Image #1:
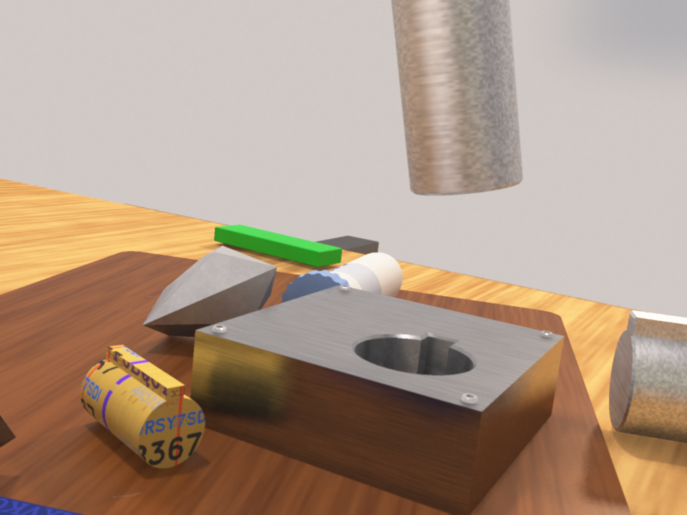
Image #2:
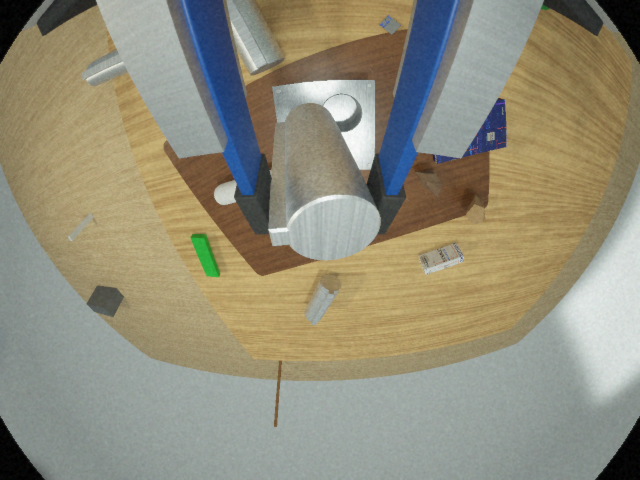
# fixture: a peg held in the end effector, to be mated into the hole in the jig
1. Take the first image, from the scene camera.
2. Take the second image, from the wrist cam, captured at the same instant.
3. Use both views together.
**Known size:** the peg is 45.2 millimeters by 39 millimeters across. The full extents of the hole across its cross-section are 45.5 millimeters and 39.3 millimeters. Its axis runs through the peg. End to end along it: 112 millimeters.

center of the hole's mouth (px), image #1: (414, 353)
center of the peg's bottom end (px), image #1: (466, 186)
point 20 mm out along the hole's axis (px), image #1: (421, 294)
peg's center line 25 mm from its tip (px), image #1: (459, 114)
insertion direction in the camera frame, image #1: [-0.11, 0.98, 0.18]
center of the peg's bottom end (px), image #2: (309, 125)
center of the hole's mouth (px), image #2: (341, 113)
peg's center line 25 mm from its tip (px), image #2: (312, 138)
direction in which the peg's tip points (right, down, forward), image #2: [-0.13, -0.77, 0.63]
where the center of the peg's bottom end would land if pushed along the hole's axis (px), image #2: (311, 115)
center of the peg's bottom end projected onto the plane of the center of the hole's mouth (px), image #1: (446, 334)
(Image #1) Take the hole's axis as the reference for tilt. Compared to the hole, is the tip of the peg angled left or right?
Right.
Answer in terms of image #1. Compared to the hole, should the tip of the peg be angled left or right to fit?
Left.
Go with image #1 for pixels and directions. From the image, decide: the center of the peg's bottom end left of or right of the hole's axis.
right
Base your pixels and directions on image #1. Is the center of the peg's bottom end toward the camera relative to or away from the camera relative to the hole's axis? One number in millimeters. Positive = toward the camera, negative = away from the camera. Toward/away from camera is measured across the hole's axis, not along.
-28.2
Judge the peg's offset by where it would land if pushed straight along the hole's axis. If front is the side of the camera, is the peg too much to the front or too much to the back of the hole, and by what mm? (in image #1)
Too much to the back, 28.2 mm.
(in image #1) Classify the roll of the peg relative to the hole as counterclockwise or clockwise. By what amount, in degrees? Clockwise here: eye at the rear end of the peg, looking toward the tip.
4° clockwise
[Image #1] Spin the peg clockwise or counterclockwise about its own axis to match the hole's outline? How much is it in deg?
4° counterclockwise
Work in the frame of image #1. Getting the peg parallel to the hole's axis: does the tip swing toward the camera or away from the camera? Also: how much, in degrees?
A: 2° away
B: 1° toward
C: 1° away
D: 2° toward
D
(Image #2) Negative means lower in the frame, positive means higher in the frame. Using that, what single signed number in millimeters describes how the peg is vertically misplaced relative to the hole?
-2.5 mm
